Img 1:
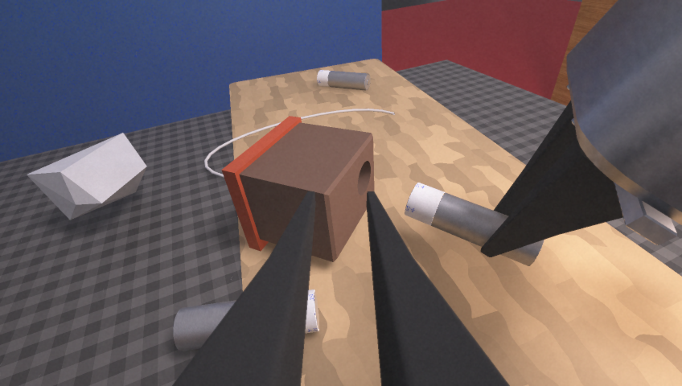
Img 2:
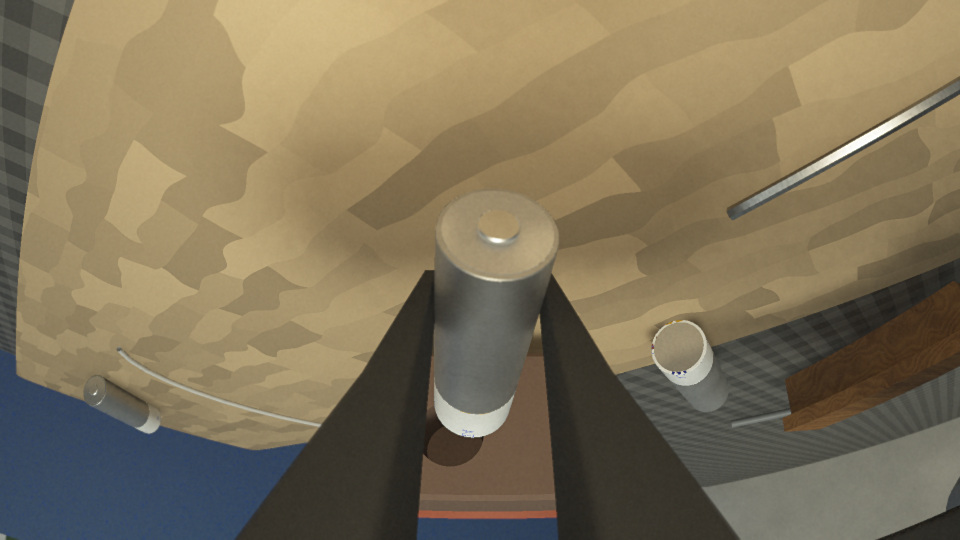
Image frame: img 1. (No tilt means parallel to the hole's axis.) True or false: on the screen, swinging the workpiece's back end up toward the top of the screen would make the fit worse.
False

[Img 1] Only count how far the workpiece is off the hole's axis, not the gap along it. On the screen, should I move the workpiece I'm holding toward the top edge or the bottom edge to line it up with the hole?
top

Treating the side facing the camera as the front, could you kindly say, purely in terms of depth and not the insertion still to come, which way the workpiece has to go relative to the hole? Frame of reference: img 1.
Toward the back

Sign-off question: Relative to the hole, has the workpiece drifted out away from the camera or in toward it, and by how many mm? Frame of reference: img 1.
In toward the camera, 5 mm

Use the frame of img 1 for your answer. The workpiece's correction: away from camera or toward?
Away from the camera.
